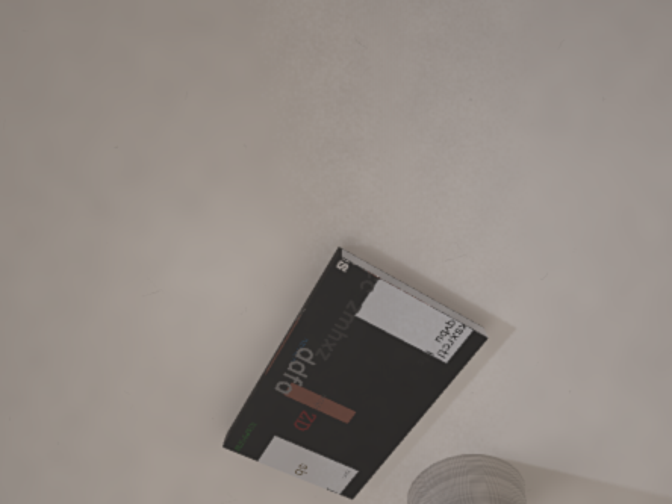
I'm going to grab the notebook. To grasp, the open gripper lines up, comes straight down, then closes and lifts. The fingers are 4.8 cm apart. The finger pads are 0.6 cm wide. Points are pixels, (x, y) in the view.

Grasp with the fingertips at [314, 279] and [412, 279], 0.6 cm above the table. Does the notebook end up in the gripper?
No.
